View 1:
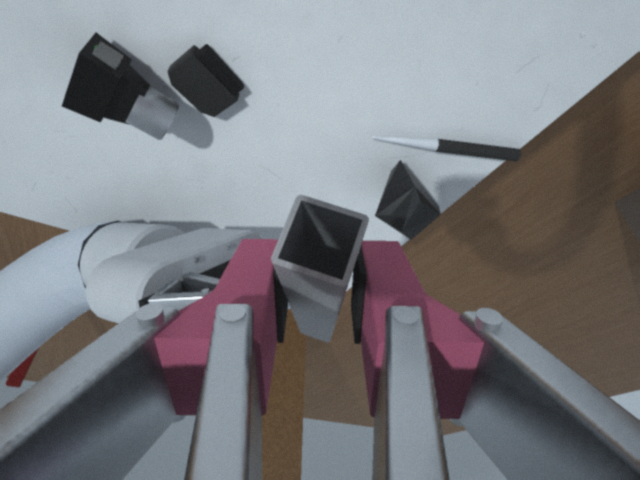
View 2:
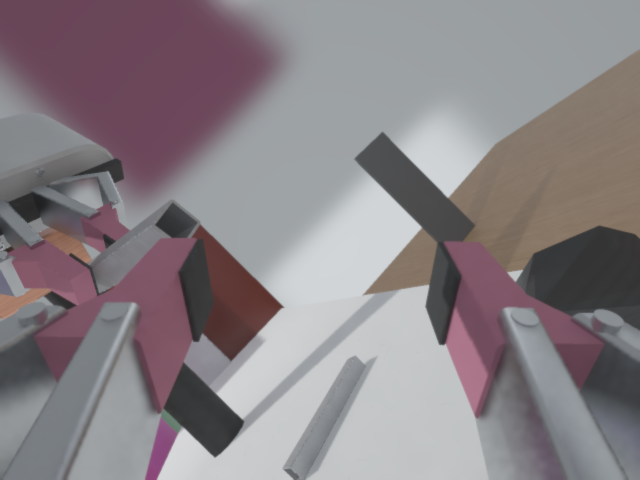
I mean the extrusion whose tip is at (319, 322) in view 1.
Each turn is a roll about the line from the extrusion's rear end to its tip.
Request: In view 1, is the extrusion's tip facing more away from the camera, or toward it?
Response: away
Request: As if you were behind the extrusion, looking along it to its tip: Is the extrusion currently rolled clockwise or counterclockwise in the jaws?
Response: clockwise
